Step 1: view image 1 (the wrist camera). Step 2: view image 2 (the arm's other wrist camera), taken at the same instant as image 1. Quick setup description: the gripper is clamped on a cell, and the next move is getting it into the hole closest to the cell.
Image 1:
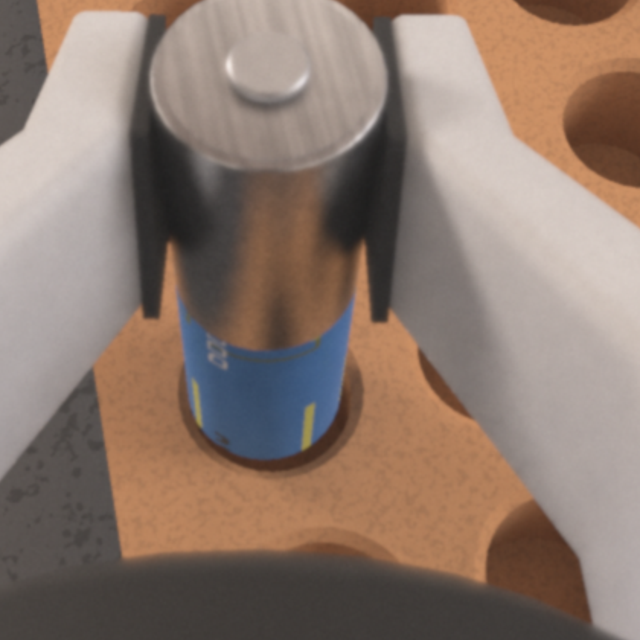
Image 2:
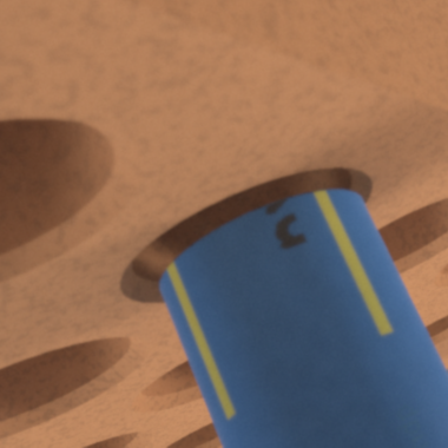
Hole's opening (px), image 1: (270, 390)
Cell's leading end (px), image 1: (264, 388)
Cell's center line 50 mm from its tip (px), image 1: (267, 193)
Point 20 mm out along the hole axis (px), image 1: (272, 326)
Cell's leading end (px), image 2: (264, 242)
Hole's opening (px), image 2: (253, 237)
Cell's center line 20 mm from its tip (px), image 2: (347, 428)
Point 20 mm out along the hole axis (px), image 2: (335, 421)
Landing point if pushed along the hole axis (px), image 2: (260, 232)
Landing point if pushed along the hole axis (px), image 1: (264, 391)
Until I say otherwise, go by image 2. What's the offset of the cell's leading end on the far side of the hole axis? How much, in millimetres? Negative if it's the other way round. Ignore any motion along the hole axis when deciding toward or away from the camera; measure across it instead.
-0.6
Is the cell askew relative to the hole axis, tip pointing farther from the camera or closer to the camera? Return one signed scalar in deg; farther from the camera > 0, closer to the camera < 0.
0
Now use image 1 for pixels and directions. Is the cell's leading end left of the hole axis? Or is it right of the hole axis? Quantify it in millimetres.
Left, 0.9 mm
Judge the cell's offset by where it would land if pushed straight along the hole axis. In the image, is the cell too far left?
Yes
